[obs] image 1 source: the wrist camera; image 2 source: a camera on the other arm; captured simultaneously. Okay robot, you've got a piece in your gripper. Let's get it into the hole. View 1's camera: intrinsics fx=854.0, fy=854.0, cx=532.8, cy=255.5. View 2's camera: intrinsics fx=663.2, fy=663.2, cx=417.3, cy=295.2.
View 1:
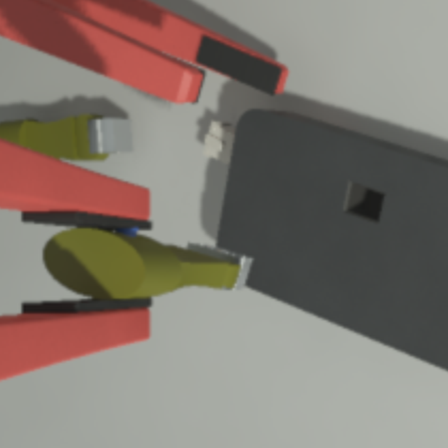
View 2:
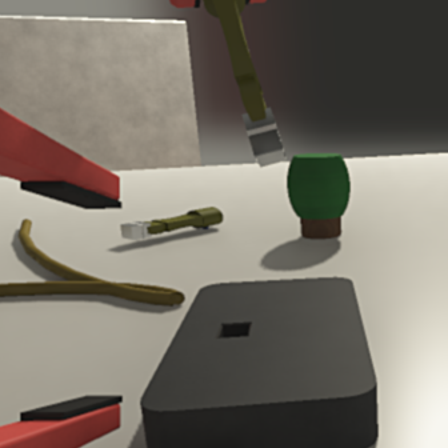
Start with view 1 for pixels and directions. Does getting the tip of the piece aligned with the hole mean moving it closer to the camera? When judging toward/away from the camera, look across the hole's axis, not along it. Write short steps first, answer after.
View 1: tip at (225, 266), hole at (363, 202)
View 2: tip at (271, 158), hole at (234, 329)
Let g be the gap along the axis, d the offset away from view 1's camera, and s the offset downward in view 1
s ≈ 14.1 mm
In view 1 it looks 35.4 mm out along the axis: 0.59 g + 0.81 d - 0.04 s = 35.4
In view 2 it looks 48.9 mm out along the axis: 0.94 g - 0.32 d + 0.08 s = 48.9
Solving: g = 52.8 mm, d = 5.9 mm
=> yes
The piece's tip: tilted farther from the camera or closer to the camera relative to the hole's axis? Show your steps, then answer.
If it were straight, the piece would be seen about 45° from end-on
It's seen about 20° from end-on
Its rear end leans 45 - 20 = 25° closer to the camera, so its tip points farther from the camera
=> farther
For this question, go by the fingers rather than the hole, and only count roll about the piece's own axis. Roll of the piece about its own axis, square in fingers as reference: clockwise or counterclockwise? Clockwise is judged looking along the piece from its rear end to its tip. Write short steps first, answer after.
Across its tip, its midline runs from (221, 281) to (230, 252)
Square in the fingers, that would run from (226, 282) to (225, 251)
So it's rolled about 18° clockwise
=> clockwise
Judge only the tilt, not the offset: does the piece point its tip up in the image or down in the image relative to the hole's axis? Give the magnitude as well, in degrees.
4° down
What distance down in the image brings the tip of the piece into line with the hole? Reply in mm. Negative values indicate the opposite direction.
-14.1
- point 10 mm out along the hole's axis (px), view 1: (343, 203)
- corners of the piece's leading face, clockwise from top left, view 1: (209, 245), (252, 258), (242, 288), (199, 275)
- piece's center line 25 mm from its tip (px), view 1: (185, 265)
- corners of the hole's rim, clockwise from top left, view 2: (222, 324), (250, 322), (246, 335), (217, 337)
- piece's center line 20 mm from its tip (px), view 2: (252, 94)
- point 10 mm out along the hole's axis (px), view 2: (231, 299)
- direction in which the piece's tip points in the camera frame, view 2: [0.29, 0.96, -0.04]
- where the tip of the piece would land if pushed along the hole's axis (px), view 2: (283, 327)
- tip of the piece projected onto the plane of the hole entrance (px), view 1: (352, 249)
